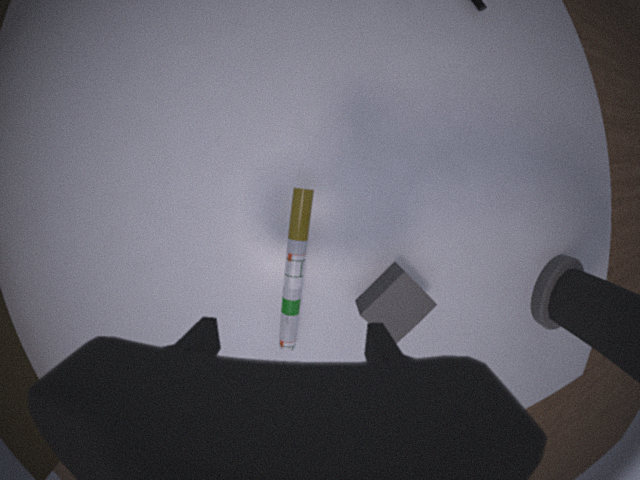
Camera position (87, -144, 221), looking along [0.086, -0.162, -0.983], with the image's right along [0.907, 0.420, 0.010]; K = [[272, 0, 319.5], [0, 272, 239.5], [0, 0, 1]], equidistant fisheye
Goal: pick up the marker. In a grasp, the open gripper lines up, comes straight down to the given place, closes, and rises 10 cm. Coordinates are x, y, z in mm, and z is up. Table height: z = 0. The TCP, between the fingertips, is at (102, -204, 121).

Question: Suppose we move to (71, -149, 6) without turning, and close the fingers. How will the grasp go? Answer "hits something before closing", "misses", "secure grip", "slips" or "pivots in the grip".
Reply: secure grip

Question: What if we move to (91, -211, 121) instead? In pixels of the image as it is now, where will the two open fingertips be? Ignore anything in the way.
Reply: (192, 334) and (333, 343)

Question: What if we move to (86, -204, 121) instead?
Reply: (187, 317) and (331, 326)
